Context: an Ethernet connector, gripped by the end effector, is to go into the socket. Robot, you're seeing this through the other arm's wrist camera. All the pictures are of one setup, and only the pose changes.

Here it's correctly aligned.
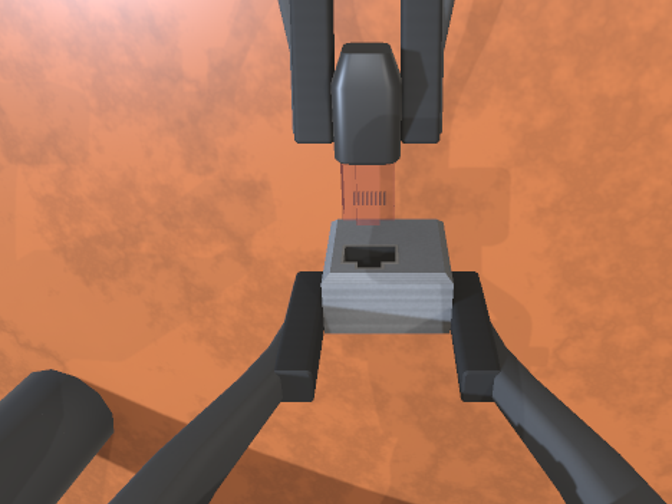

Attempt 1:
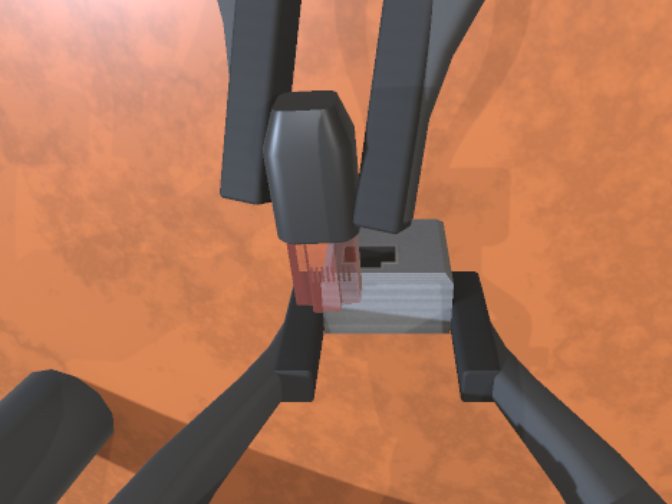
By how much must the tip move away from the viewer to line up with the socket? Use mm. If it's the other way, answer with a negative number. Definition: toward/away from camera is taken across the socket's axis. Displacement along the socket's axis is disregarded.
+29.1

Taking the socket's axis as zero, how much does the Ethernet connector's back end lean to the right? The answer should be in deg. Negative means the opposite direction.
-3

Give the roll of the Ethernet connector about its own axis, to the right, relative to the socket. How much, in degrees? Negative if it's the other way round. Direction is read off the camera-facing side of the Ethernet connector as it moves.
0

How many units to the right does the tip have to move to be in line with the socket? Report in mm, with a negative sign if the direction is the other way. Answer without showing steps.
+8.6

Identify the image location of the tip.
[330, 294]

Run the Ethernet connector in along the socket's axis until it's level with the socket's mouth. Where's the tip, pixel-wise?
[332, 335]

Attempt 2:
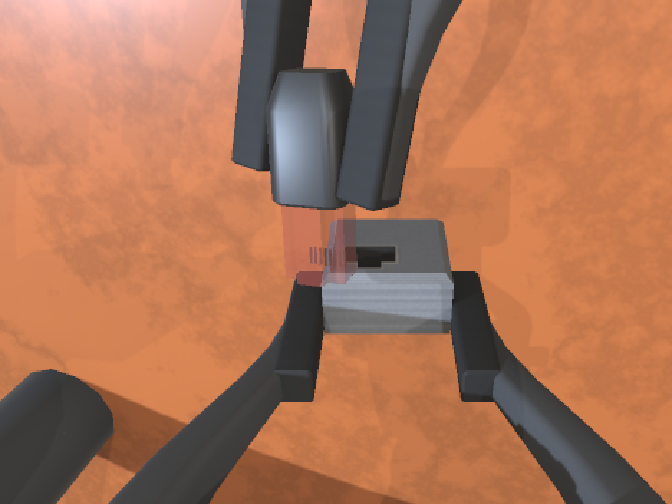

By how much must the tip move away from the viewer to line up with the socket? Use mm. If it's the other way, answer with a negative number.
+26.1

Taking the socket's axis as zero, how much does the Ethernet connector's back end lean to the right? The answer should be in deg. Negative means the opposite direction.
+1

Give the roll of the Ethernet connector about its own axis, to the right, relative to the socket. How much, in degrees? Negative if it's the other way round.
-16

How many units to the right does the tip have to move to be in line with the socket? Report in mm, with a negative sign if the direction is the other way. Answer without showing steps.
+10.2

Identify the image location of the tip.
[321, 274]

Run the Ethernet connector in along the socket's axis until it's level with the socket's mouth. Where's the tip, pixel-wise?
[325, 326]

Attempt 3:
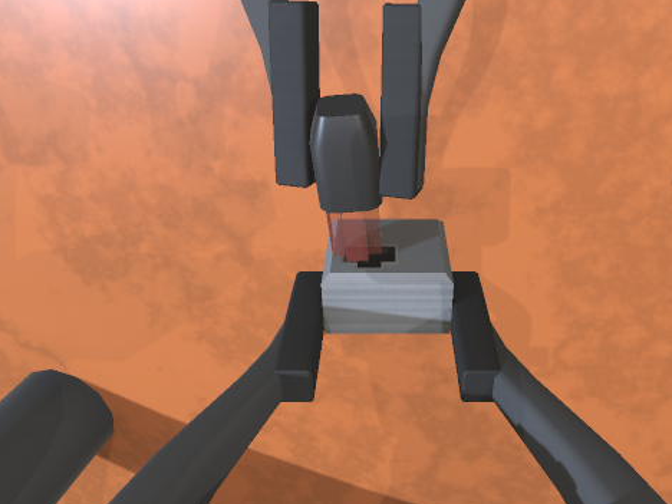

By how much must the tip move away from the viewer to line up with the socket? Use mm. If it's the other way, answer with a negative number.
-1.9

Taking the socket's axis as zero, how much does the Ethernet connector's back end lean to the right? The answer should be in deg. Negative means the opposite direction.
-4

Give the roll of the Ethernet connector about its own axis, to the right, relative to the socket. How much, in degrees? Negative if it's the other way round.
+3

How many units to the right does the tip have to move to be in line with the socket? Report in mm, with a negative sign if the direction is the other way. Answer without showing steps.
+2.9

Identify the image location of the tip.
[357, 246]

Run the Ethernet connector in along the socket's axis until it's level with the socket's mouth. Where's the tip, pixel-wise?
[357, 250]

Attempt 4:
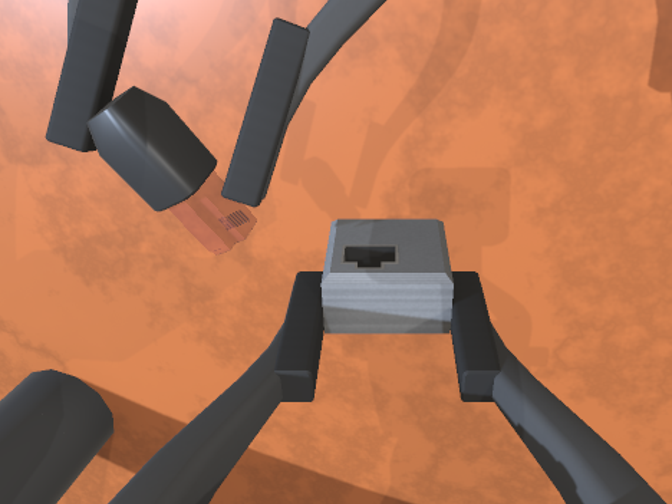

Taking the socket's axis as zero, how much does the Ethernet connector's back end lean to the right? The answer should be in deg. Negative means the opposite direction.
-32

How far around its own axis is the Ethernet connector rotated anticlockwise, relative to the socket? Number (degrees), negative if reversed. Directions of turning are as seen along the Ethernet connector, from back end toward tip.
-17

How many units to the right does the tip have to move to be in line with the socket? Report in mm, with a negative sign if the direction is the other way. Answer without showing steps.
+30.6

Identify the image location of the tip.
[234, 236]

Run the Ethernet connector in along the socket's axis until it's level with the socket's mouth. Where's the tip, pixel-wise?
[238, 263]

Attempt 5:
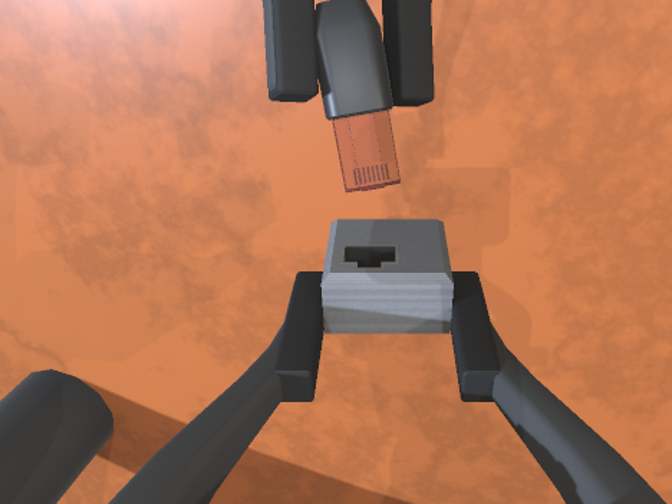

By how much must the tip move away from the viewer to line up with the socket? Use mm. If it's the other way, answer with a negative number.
+5.4

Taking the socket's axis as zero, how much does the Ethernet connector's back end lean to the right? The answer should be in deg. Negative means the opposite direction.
-9

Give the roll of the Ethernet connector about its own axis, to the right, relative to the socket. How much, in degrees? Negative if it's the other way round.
+3

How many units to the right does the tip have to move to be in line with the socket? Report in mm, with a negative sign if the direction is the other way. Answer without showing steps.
-1.0

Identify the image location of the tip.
[373, 186]

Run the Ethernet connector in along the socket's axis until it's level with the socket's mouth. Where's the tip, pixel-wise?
[374, 266]

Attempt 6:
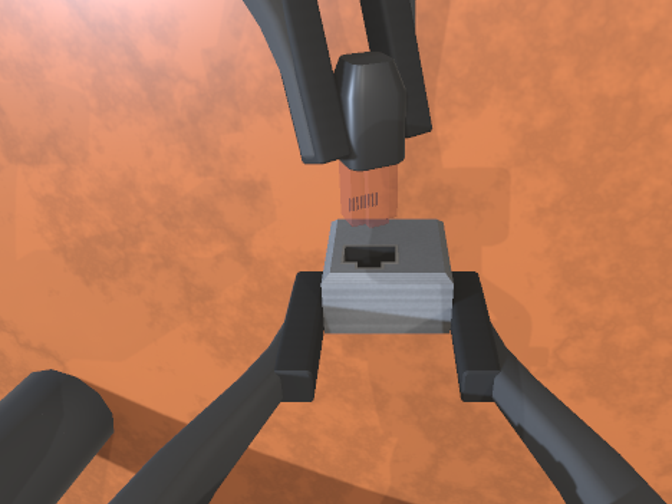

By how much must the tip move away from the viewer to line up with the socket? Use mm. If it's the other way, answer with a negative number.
-4.6

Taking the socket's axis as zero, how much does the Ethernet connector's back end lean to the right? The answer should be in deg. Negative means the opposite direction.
0

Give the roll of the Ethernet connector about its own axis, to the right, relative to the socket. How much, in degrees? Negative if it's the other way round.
+26

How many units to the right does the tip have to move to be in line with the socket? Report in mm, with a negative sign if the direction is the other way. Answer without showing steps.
0.0

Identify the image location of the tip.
[369, 216]

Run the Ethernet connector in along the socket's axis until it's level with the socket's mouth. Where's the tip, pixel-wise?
[369, 244]
